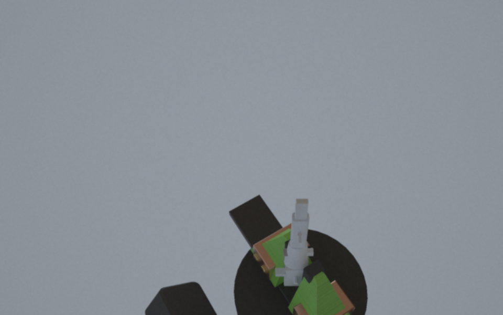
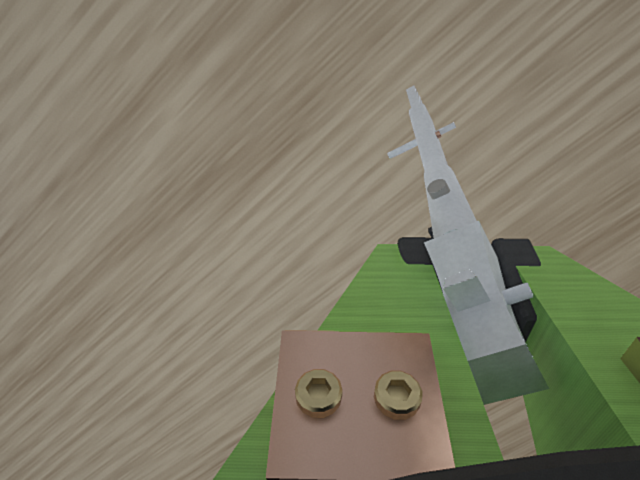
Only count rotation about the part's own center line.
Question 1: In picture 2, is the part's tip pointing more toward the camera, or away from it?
away
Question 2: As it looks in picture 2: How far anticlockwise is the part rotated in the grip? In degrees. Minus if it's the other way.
31.7
